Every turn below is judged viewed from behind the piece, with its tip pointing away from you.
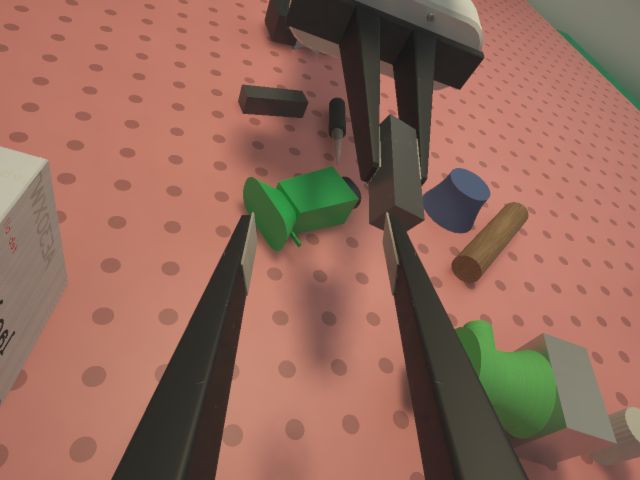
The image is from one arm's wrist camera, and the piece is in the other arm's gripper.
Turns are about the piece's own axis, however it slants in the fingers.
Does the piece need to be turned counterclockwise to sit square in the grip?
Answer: no
